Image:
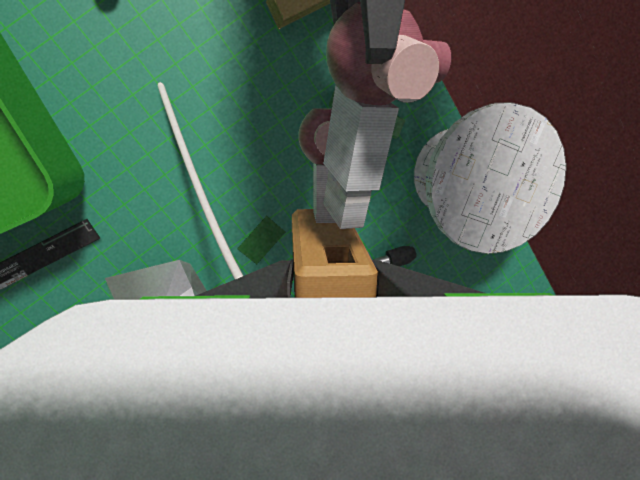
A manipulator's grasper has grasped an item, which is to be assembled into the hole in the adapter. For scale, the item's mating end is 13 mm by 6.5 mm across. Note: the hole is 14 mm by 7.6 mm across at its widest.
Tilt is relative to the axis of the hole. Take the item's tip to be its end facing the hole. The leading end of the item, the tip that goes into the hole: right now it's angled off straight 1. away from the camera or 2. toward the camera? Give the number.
1
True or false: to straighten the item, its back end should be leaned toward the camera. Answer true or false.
false
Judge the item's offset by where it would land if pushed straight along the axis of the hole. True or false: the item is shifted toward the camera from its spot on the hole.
True
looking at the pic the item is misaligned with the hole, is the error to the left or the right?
to the right
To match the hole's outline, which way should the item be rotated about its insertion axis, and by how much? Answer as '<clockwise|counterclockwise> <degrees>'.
clockwise 17
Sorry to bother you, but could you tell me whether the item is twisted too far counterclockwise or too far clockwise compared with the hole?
Counterclockwise
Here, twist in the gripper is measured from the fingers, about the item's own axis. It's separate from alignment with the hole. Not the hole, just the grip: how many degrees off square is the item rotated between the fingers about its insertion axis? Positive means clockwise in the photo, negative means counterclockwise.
-20°
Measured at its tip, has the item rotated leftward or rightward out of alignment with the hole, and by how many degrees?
Leftward, 8°
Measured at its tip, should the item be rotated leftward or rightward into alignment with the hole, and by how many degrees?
Rightward, 8°
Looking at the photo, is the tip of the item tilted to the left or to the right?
To the left.
